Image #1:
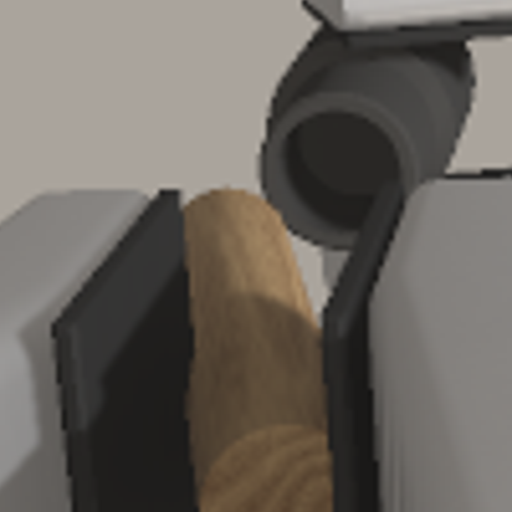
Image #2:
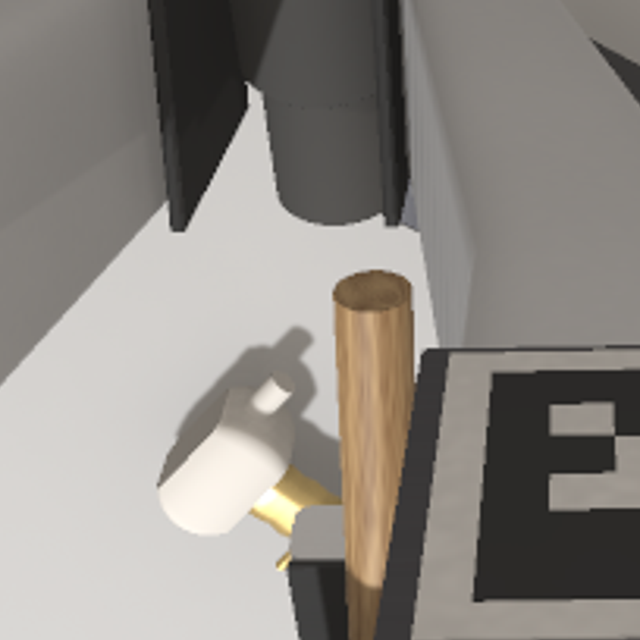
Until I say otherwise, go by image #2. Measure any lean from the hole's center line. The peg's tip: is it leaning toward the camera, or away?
away
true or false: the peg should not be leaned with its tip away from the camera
true
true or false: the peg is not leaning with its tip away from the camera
false
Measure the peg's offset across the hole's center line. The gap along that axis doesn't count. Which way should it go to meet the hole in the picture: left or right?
Left
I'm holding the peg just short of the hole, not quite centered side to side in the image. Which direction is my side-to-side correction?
Leftward.
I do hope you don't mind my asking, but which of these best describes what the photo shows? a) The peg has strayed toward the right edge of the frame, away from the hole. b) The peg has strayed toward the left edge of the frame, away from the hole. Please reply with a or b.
a
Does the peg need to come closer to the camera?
Yes.
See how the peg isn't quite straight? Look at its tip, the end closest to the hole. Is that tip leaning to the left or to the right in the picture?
Right
